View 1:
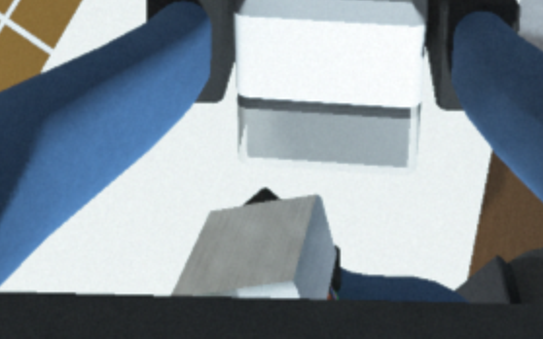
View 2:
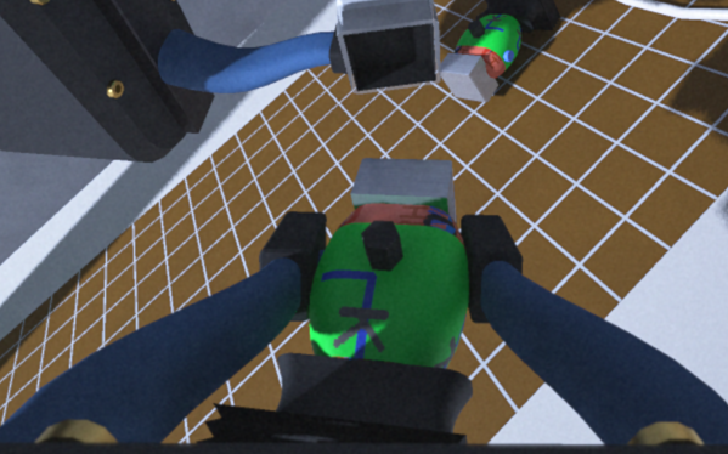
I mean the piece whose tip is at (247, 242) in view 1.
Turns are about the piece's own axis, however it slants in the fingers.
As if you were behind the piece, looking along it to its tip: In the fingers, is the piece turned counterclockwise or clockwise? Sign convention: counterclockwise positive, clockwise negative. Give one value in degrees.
8
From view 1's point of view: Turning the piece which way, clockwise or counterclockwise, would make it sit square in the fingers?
counterclockwise
